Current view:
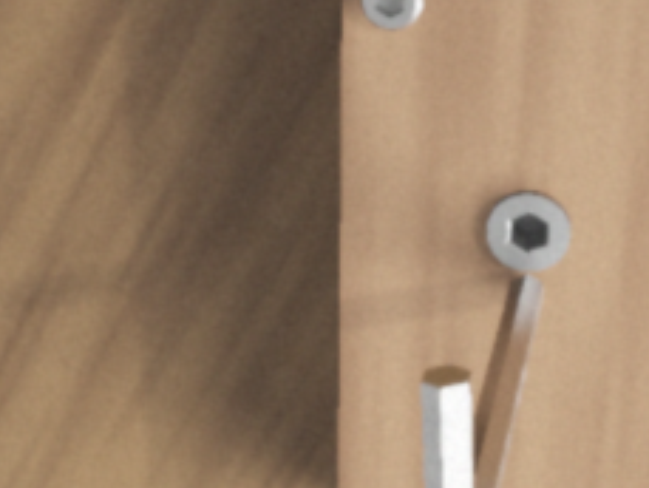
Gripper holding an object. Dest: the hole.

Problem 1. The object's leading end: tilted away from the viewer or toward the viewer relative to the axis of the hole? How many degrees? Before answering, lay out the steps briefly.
Leading end at [527, 289]
30 mm back along its center line: [494, 421]
If it were straight, that would be at [494, 421]
The difference has a component of 0.0 px toward the viewer
At about 8.67 px/mm, that's 0.0 / 8.67 = 0.0 mm
Its back end leans asin(0.0 / 30) = 0° that way
Answer: 0°
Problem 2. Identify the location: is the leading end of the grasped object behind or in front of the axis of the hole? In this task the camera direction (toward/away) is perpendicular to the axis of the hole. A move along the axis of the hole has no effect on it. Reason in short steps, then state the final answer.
Leading end at [527, 289], hole at [528, 233]
Gap along the axis ≈ 0.1 mm
Pushed straight in, it lands at [527, 288]
Its miss has a component of 53.9 px away from the viewer
Scale that way ≈ 8.0 px/mm
Offset = 53.9 / 8.0 = 6.7 mm
Answer: Behind
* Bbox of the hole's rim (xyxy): [508, 214, 548, 252]
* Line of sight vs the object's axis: 26°
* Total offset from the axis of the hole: 6.9 mm
